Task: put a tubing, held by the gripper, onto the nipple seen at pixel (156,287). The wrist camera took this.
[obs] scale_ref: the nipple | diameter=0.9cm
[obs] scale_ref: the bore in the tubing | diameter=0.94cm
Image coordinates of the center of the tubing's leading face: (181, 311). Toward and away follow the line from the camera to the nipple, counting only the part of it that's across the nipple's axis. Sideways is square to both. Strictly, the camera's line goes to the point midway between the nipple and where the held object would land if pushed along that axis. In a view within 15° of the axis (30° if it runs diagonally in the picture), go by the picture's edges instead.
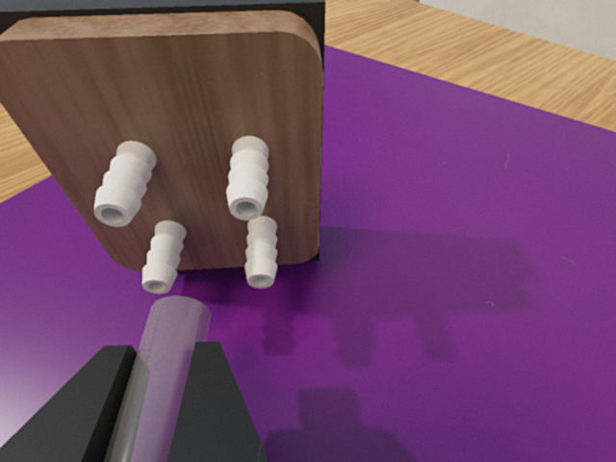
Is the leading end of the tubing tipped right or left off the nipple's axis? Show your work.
Leading end at (181, 311)
30 mm back along its center line: (147, 456)
If it were straight, that would be at (153, 458)
The difference has a component of 6.9 px left
At about 5.85 px/mm, that's 6.9 / 5.85 = 1.2 mm
Its back end leans asin(1.2 / 30) = 2° that way, so its leading end points right
Answer: Right
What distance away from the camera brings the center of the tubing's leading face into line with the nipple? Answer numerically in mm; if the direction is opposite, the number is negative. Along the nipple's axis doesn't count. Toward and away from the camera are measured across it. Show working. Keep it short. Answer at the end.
Leading end at (181, 311), nipple at (156, 287)
Gap along the axis ≈ 10.9 mm
Pushed straight on, it lands at (188, 273)
Its miss has a component of 18.0 px toward the camera
Scale that way ≈ 2.05 px/mm
Offset = 18.0 / 2.05 = 8.8 mm
Answer: 8.8
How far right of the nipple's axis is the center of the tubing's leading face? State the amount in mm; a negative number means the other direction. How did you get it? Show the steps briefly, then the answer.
Leading end at (181, 311), nipple at (156, 287)
Gap along the axis ≈ 10.9 mm
Pushed straight on, it lands at (188, 273)
Its miss has a component of 28.8 px right
Scale that way ≈ 4.0 px/mm
Offset = 28.8 / 4.0 = 7.2 mm
Answer: 7.2
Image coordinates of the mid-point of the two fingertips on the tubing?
(171, 355)
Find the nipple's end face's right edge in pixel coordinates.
(170, 289)
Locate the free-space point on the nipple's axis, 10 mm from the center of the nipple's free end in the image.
(147, 321)
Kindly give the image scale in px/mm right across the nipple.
4.0
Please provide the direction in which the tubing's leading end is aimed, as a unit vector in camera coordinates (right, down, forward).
[-0.04, -0.71, 0.70]
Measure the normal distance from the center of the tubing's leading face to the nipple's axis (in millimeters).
11.4 mm
